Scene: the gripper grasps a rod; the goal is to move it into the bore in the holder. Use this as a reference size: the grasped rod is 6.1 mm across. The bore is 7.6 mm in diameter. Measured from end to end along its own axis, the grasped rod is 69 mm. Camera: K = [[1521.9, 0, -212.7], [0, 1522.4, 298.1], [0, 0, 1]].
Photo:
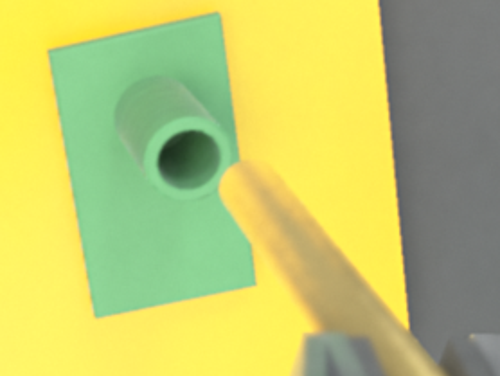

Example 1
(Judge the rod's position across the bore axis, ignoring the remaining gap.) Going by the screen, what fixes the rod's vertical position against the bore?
Bring it lower
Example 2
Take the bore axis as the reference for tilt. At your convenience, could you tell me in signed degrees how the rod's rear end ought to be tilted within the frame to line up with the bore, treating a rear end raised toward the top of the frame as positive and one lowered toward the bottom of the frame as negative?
+3°
